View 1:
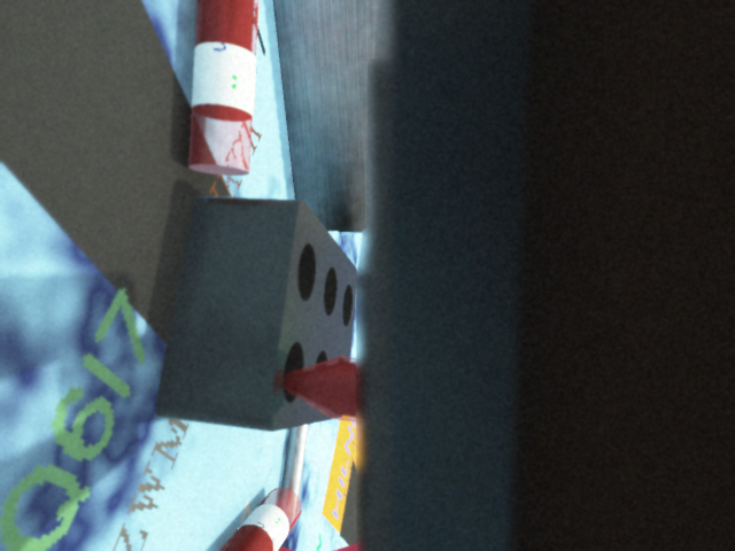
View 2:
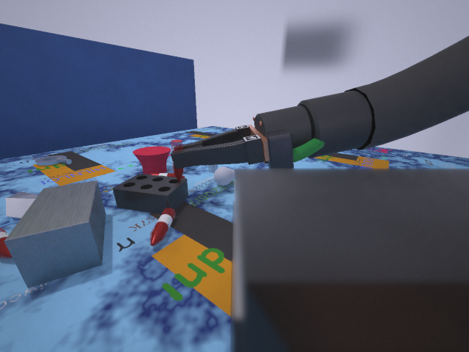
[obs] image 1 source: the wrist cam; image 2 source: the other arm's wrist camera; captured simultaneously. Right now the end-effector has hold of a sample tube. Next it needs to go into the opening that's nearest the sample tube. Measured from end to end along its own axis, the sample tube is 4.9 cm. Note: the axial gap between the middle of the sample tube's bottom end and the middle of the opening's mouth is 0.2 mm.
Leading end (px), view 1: (285, 381)
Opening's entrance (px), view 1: (294, 372)
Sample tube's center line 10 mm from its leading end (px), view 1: (331, 386)
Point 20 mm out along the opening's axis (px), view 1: (383, 381)
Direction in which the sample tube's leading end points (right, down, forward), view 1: [-0.97, -0.06, 0.21]
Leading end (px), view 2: (179, 180)
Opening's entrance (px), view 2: (174, 181)
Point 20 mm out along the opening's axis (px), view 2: (172, 165)
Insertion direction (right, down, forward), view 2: [-0.01, 0.93, 0.37]
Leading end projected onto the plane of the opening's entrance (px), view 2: (179, 181)
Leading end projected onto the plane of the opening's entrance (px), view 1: (284, 381)

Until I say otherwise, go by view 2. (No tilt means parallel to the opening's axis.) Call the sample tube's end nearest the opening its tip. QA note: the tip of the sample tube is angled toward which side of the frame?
Left

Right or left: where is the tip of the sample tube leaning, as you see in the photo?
left
